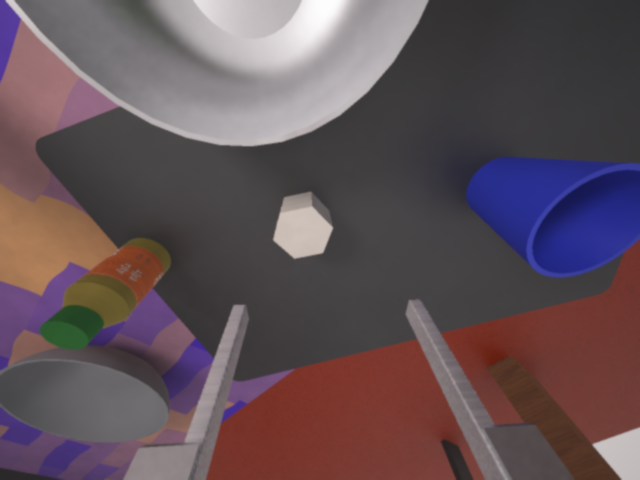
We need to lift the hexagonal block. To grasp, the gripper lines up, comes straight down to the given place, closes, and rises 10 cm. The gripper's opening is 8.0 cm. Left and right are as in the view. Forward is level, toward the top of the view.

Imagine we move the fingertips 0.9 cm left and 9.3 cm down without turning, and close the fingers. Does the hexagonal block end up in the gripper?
Yes.

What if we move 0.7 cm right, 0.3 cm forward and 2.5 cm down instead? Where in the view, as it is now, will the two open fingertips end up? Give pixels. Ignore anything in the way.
[268, 274] and [402, 271]

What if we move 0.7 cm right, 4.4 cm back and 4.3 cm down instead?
[278, 310] and [384, 307]

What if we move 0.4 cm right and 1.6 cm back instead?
[260, 331] and [408, 326]

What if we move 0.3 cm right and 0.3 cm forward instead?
[252, 305] and [412, 300]
